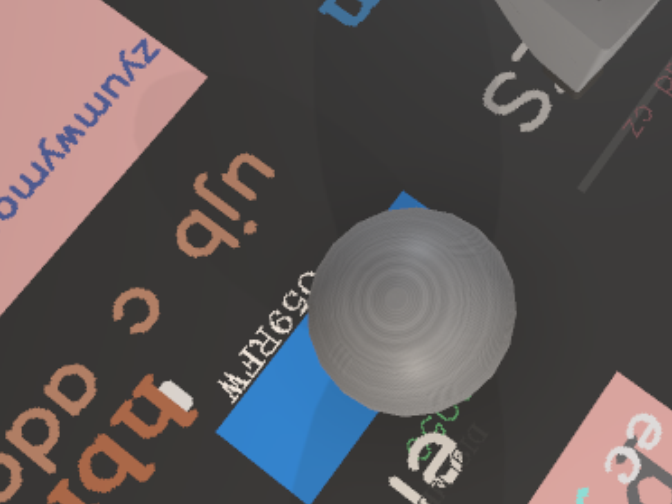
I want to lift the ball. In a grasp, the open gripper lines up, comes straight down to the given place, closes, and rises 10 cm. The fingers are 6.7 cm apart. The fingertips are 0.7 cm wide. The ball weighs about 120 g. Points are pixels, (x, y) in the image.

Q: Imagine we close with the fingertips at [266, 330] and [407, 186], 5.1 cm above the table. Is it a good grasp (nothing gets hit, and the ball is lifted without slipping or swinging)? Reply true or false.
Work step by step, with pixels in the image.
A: Way in: clear.
The fingers overlap it by 1.0 cm from their tips.
They meet a corner or a slope.
That's too steep for friction to hold.
Answer: false
